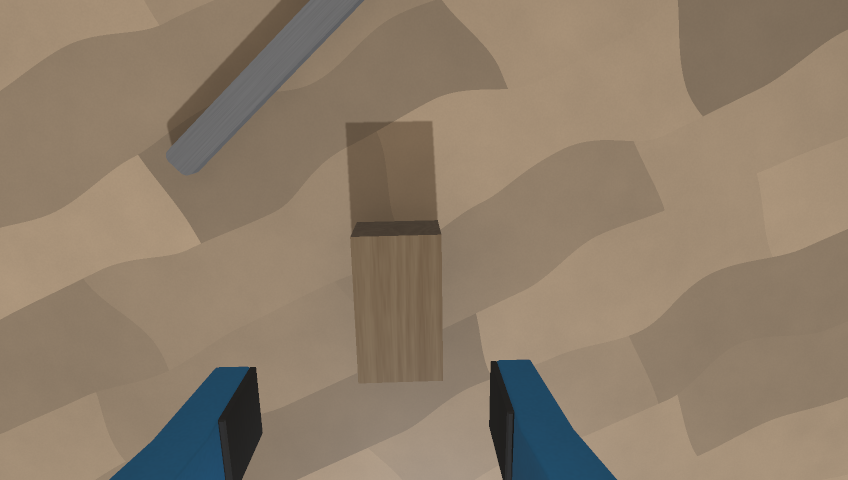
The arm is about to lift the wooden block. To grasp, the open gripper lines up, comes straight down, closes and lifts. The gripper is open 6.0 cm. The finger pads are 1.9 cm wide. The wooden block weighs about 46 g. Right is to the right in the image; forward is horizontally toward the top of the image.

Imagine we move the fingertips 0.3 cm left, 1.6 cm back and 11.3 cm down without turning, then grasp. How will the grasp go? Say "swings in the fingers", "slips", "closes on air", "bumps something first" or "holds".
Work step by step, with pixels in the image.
Open fingertips: (320, 302) and (445, 299)
Their height above the table: 0.7 cm
Way in: clear.
The fingers overlap it by 2.2 cm from their tips.
Width at the pads: 3.8 cm
Once gripped, the pads press on it head-on.
Weight: about 46 g
Center of mass: (399, 299), 0.3 cm horizontally from the middle of where it's gripped
The pads can hold that.
Answer: holds

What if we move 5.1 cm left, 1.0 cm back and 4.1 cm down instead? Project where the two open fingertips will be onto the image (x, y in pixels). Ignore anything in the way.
(144, 364) and (322, 360)

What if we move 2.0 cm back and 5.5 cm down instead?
(304, 368) and (465, 364)

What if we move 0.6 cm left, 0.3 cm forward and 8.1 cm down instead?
(298, 287) and (444, 284)

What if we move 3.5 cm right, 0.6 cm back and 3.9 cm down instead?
(397, 351) and (573, 347)

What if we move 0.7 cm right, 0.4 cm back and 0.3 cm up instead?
(283, 417) and (515, 411)

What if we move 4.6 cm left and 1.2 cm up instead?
(48, 430) and (303, 422)

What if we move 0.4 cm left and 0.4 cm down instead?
(247, 392) and (471, 386)
